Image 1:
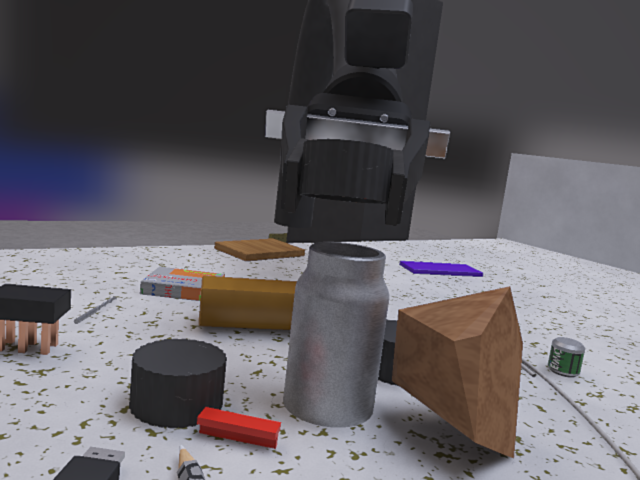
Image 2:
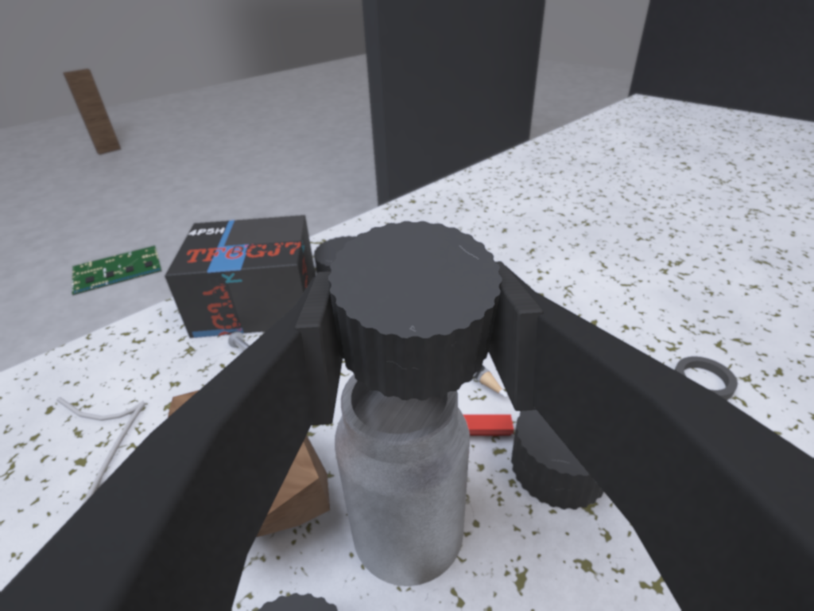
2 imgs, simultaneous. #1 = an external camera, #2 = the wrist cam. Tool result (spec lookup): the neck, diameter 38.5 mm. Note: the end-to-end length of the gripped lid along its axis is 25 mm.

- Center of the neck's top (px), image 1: (347, 249)
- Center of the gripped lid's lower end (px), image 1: (343, 198)
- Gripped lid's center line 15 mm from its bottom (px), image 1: (346, 168)
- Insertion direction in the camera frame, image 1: [-0.12, 0.98, 0.17]
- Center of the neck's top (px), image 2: (399, 394)
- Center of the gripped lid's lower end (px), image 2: (413, 336)
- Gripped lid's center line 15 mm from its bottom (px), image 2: (414, 300)
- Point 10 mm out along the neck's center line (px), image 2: (397, 372)
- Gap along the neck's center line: 24.9 mm
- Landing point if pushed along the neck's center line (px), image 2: (415, 394)
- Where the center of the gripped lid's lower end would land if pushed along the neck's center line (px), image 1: (337, 248)
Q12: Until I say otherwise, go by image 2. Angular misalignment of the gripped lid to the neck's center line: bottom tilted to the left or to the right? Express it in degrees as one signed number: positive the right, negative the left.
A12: -2
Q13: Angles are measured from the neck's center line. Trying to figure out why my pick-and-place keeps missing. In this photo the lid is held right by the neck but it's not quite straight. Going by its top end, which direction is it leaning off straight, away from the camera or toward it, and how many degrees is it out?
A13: Toward the camera, 9°
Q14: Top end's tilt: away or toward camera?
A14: toward
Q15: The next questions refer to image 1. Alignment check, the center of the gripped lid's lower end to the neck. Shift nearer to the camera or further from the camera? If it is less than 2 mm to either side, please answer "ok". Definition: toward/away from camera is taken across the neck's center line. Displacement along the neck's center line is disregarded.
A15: ok
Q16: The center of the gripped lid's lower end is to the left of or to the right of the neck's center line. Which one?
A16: Left
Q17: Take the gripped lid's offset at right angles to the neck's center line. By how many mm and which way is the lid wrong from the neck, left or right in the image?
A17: 5.3 mm left
